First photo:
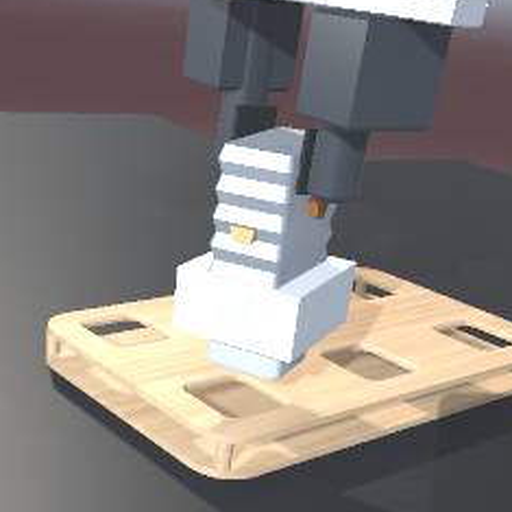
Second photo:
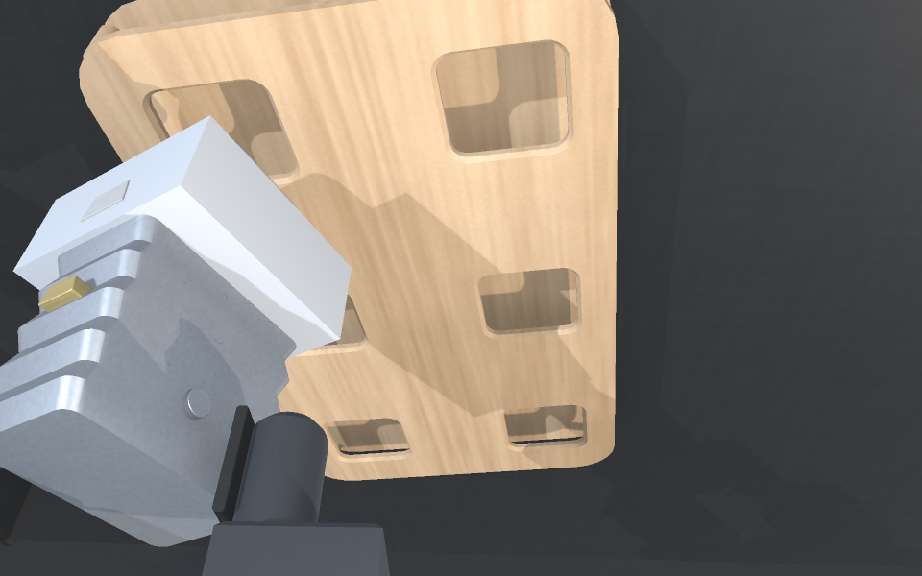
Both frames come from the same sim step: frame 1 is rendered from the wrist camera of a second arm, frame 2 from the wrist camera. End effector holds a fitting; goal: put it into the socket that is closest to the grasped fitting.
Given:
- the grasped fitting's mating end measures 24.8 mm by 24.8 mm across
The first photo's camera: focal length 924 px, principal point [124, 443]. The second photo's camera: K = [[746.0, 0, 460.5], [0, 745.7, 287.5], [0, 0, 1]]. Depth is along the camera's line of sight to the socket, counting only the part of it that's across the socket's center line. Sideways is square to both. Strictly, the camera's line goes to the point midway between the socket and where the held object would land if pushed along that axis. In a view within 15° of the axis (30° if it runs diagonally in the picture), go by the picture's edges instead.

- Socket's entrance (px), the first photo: [235, 394]
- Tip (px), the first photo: [256, 359]
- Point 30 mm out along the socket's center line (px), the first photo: [249, 304]
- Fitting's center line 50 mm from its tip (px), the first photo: [277, 200]
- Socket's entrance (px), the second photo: [224, 139]
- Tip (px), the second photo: [223, 197]
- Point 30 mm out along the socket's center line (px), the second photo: [188, 239]
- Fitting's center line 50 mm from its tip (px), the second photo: [152, 393]
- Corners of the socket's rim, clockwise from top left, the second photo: [140, 96], [260, 81], [300, 178], [192, 190]
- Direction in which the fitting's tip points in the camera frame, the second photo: [0.01, -0.72, 0.69]
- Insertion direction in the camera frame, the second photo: [0.01, -0.75, 0.66]
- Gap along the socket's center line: 10.9 mm
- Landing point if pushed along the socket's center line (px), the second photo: [234, 163]
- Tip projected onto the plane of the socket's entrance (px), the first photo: [251, 390]
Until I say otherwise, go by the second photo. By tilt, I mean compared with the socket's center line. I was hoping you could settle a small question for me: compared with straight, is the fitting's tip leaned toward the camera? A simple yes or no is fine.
No
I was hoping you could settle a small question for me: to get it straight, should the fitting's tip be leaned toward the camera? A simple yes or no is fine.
Yes
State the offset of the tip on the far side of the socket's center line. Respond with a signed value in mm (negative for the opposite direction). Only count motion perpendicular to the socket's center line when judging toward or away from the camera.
5.5
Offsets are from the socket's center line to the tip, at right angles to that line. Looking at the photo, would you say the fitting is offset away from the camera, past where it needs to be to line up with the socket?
Yes
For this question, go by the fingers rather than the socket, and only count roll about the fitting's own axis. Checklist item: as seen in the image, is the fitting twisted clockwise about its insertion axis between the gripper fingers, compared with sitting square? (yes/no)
No
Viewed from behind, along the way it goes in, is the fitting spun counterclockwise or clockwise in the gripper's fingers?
counterclockwise
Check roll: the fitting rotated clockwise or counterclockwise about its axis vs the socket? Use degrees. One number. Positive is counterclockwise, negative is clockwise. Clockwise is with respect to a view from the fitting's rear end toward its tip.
21
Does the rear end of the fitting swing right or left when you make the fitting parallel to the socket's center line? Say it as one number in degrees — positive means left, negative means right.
-1
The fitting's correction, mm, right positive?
-3.6 mm
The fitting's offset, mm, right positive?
3.6 mm
